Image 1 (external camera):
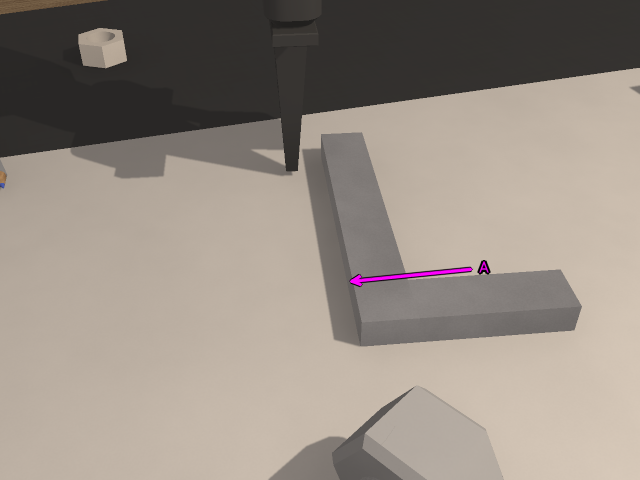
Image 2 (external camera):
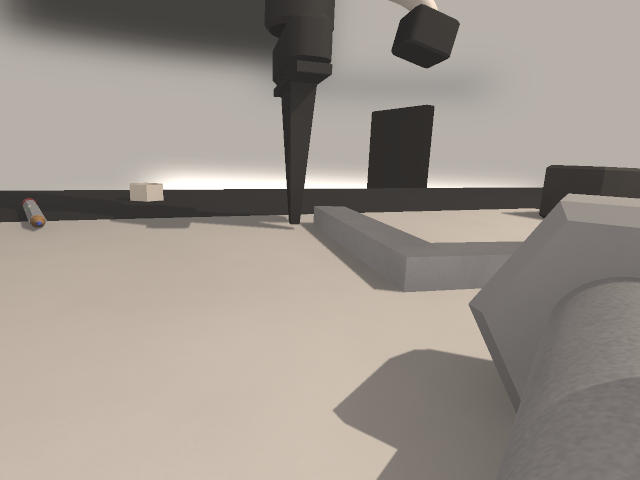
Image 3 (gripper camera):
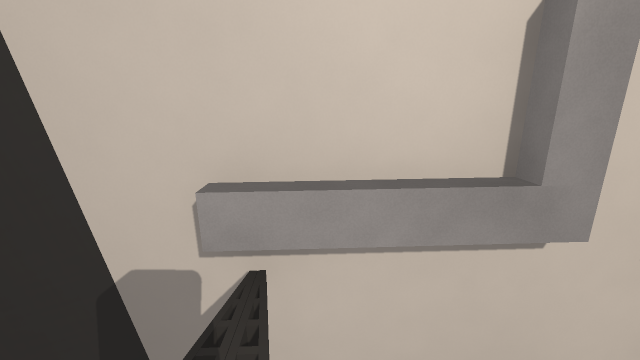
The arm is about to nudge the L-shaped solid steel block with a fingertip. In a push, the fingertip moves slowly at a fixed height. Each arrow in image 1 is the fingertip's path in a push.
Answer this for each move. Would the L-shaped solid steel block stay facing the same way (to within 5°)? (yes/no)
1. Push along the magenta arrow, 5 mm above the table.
no
